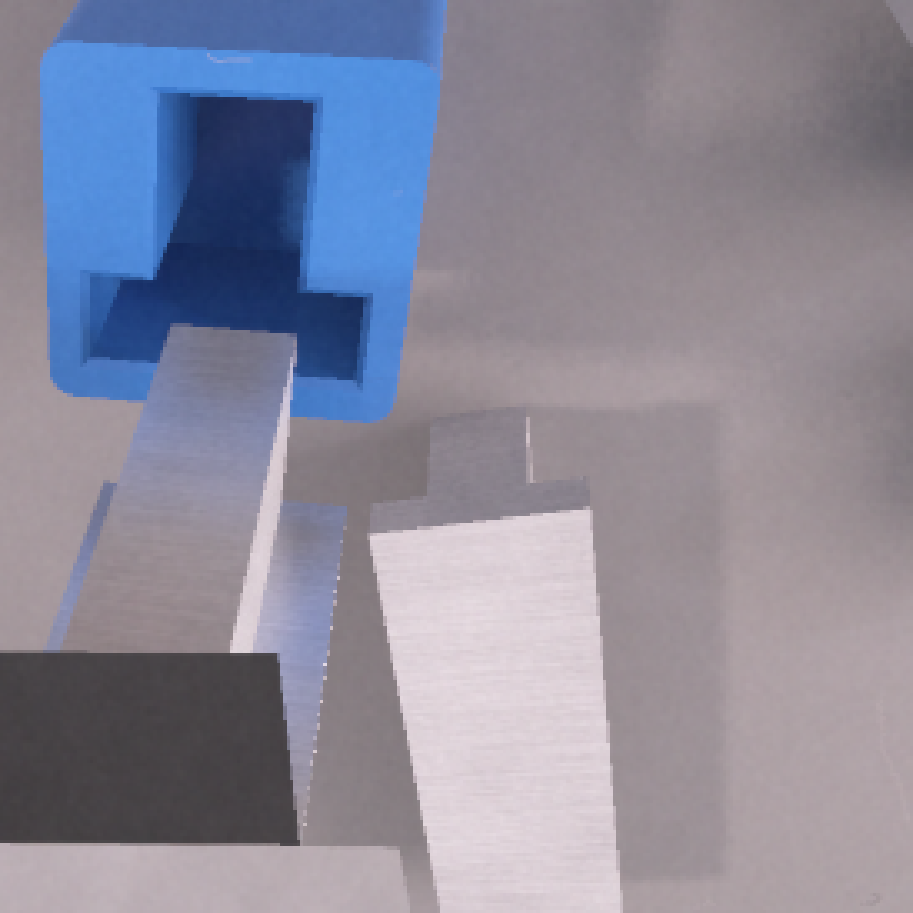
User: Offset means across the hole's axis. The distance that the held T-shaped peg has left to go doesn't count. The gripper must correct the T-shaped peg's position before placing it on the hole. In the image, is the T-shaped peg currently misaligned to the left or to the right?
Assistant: To the right

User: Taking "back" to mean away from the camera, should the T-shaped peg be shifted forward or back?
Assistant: forward

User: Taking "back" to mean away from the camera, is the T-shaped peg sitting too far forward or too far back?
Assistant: too far back

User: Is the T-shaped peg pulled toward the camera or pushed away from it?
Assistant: pushed
